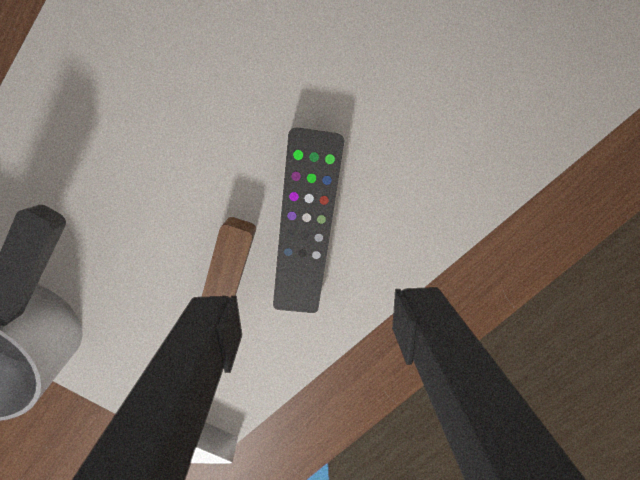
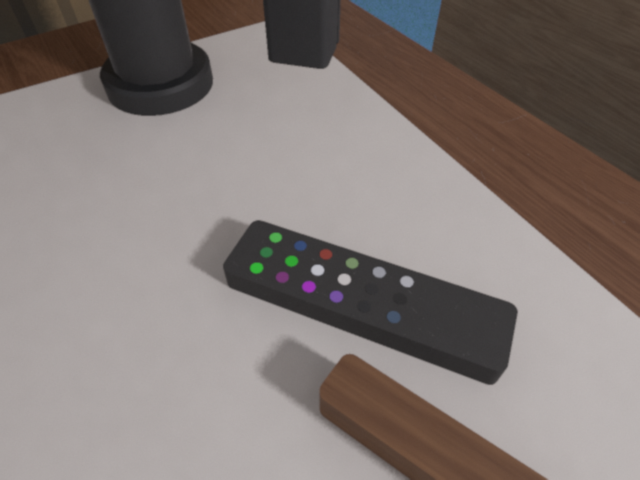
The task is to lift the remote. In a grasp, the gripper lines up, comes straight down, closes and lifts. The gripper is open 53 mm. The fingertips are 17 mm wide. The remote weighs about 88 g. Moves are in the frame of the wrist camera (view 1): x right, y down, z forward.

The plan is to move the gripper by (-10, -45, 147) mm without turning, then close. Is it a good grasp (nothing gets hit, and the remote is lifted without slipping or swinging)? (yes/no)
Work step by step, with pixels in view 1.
Open fingertips: (274, 217) and (338, 215)
Their height above the table: 10 mm
Way in: clear.
The fingers overlap it by 7 mm from their tips.
Width at the pads: 44 mm
Once gripped, the pads press on it about 10° from head-on.
Weight: about 88 g
Center of mass: (305, 228), 11 mm horizontally from the middle of where it's gripped
The pads can hold that.
Answer: yes
